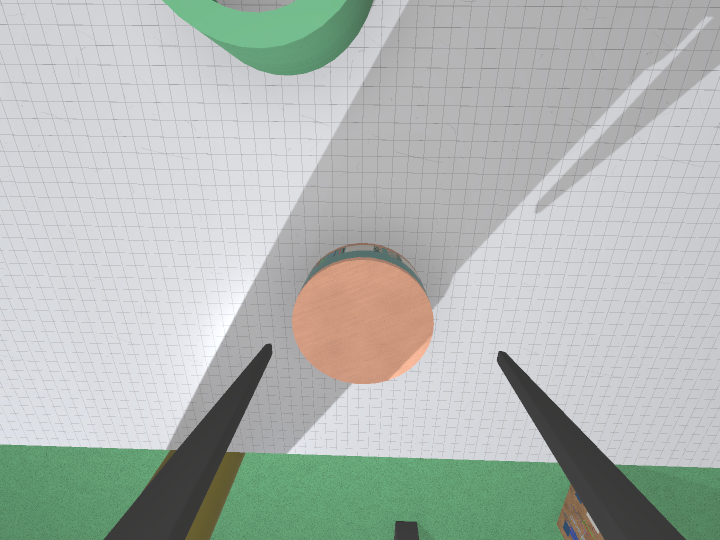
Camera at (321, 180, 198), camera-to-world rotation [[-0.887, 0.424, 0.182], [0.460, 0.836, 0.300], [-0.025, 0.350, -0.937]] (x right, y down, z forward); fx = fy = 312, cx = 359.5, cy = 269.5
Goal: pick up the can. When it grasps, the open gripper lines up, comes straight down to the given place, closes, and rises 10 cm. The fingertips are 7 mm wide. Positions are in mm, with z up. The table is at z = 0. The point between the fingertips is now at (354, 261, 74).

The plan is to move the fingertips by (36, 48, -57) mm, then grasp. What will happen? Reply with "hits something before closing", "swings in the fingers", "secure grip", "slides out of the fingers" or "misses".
misses

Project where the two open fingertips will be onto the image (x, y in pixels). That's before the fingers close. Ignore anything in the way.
(289, 371) and (438, 376)

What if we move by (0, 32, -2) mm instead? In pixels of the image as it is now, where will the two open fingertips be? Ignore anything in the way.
(307, 393) and (516, 401)

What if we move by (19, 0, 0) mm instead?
(239, 363) and (459, 370)

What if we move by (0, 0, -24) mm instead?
(284, 323) and (480, 329)

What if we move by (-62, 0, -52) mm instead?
(384, 258) and (564, 263)

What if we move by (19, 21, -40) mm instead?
(284, 348) and (454, 353)

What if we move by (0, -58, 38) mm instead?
(132, 277) and (483, 287)

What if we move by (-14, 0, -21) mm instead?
(304, 315) and (507, 322)
